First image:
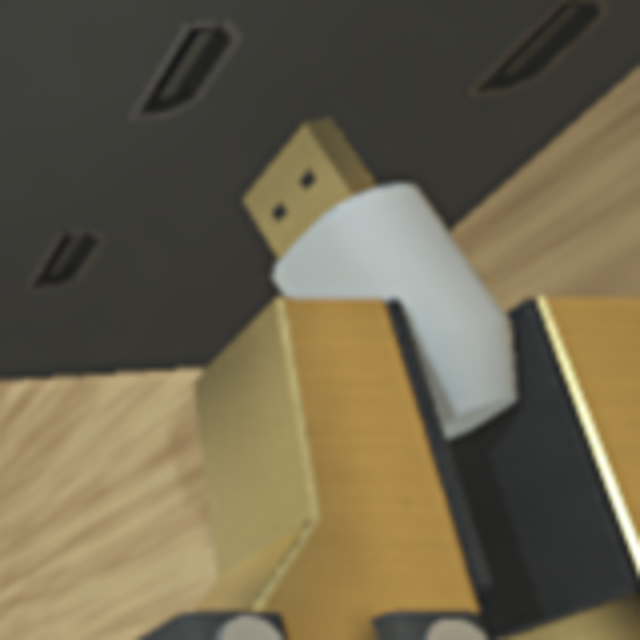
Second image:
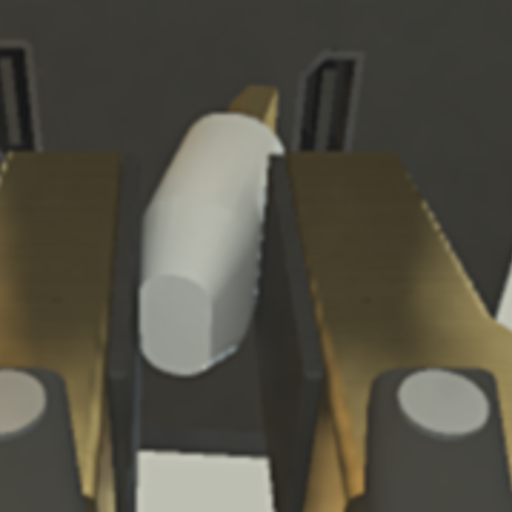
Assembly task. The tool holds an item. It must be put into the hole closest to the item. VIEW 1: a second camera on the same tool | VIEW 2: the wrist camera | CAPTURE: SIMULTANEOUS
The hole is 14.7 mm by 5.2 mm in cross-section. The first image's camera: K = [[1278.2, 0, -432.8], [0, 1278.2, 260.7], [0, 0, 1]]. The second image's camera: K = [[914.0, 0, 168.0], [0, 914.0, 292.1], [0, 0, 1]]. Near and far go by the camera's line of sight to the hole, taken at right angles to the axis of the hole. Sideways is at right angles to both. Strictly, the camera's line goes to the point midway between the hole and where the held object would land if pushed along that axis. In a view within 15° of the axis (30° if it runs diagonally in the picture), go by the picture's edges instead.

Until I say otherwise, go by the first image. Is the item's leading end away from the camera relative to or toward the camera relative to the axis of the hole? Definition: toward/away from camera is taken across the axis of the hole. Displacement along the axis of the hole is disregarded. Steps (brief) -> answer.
The first image: tip at (291, 156), hole at (187, 71)
The second image: tip at (252, 145), hole at (325, 118)
Let g be the gap along the axis, d the offset away from the first image's camera, and s the offset to the right in the first image
s ≈ 6.1 mm
In the first image it looks 11.6 mm out along the axis: 0.86 g + 0.52 d - 0.01 s = 11.6
In the second image it looks 1.7 mm out along the axis: 0.48 g - 0.82 d + 0.3 s = 1.7
Solving: g = 9.9 mm, d = 6.0 mm
Final answer: Away
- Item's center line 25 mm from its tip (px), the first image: (433, 375)
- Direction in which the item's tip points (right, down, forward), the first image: [-0.26, -0.84, 0.47]
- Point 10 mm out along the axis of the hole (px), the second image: (330, 163)
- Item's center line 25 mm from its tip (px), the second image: (190, 290)
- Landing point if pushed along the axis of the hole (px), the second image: (252, 100)
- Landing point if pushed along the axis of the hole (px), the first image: (260, 77)
